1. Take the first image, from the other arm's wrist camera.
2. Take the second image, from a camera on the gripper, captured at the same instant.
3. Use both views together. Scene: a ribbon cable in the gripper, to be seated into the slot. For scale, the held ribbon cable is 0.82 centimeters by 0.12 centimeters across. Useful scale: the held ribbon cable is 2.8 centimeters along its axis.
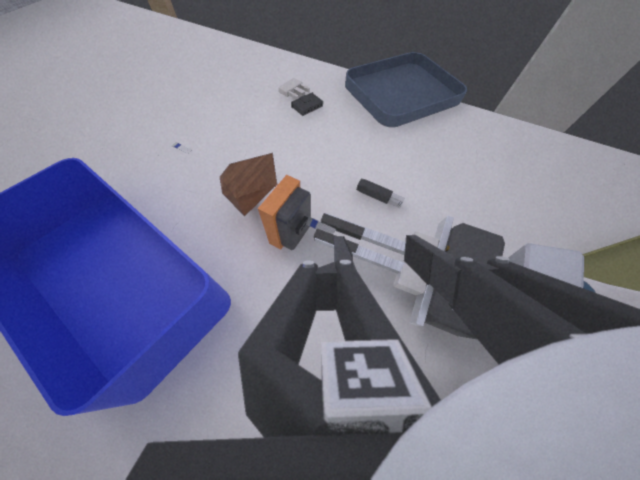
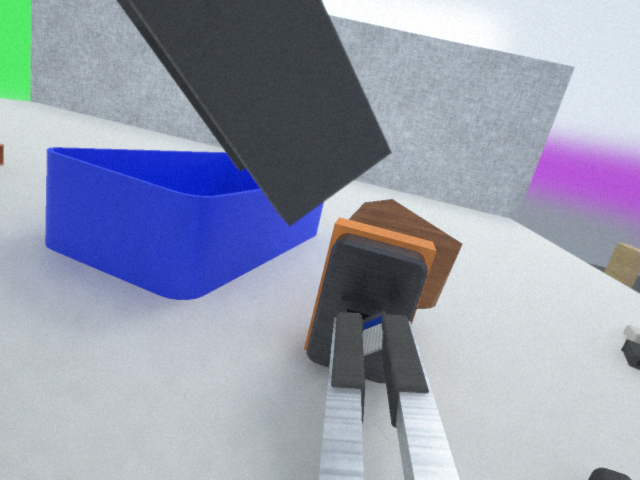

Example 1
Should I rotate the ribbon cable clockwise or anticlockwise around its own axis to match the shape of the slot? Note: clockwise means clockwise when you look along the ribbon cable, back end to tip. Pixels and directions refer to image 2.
Clockwise
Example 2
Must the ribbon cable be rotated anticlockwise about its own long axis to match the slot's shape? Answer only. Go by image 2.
No
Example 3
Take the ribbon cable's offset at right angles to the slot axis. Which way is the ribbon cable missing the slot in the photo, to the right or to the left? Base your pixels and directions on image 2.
It's missing it to the right.
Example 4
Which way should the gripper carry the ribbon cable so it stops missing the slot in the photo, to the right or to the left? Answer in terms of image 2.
It should carry it to the left.
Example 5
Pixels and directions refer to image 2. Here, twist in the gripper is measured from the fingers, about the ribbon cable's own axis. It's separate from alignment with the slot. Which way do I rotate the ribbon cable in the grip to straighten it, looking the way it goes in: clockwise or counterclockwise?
clockwise
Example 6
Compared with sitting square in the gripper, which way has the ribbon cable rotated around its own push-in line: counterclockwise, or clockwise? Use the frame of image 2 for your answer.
It has rotated counterclockwise, by 29 degrees.
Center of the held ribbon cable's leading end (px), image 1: (307, 220)
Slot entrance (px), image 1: (303, 226)
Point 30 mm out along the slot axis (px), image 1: (332, 240)
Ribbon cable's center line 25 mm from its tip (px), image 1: (331, 232)
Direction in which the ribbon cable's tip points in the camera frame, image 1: [-0.87, -0.45, 0.22]
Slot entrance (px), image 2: (358, 315)
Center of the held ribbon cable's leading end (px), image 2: (375, 315)
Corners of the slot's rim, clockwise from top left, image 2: (347, 309), (370, 316), (368, 321), (345, 314)
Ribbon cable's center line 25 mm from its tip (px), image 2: (370, 347)
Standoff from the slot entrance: 0.3 mm
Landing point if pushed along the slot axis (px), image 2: (375, 315)
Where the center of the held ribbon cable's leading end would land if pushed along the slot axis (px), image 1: (307, 220)
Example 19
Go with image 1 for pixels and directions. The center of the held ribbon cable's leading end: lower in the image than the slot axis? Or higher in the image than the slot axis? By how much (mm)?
Higher, 6.8 mm
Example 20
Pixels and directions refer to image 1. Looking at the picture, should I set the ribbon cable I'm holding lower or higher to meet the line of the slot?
lower
